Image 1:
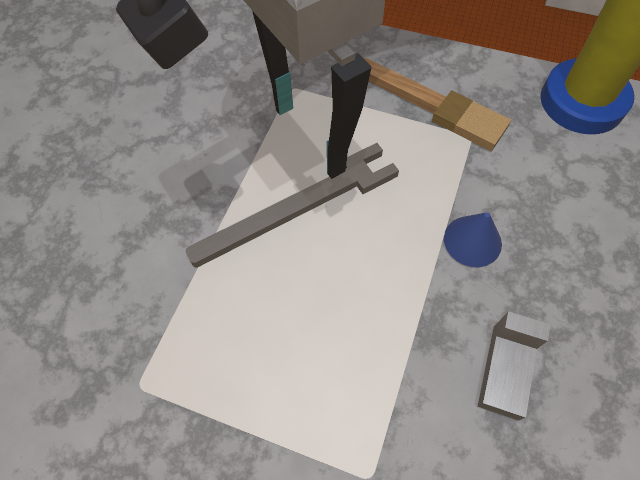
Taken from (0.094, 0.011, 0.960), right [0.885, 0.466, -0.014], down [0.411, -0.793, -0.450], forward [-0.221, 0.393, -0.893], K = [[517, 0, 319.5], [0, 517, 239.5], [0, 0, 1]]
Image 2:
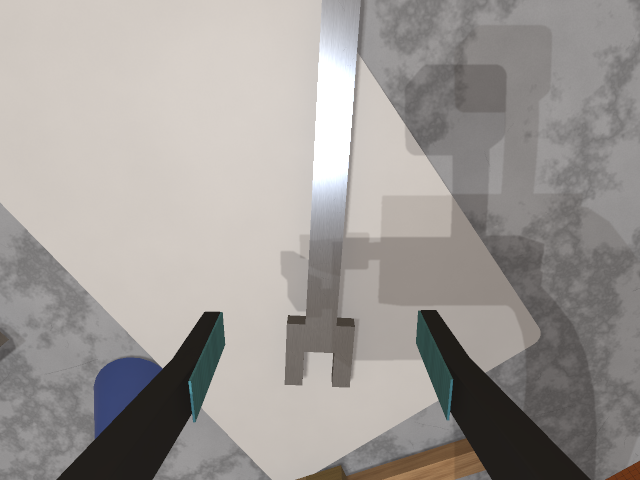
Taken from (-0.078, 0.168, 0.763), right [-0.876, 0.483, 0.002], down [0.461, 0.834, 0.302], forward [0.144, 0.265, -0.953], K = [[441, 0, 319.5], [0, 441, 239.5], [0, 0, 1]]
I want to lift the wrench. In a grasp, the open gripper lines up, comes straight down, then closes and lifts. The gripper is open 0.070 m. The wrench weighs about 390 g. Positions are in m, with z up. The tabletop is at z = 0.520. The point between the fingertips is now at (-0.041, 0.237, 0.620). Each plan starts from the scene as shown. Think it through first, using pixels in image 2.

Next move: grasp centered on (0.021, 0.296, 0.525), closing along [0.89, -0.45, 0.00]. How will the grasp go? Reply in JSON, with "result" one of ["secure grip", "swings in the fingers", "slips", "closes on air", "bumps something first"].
Open fingertips: (223, 370) and (334, 366)
Their height above the table: 0.005 m
Way in: a finger hits the wrench at (335, 362).
Answer: {"result": "bumps something first"}

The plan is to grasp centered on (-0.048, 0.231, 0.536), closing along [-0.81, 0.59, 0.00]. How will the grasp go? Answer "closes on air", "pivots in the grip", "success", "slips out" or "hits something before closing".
Open fingertips: (260, 227) and (389, 242)
Their height above the table: 0.016 m
Way in: clear.
Between the pads: nothing. They close 0.005 m short of it.
Answer: closes on air

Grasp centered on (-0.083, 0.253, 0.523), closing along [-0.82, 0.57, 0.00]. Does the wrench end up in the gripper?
Open fingertips: (336, 228) and (458, 239)
Their height above the table: 0.003 m
Way in: a finger hits the wrench at (338, 219).
Answer: No.
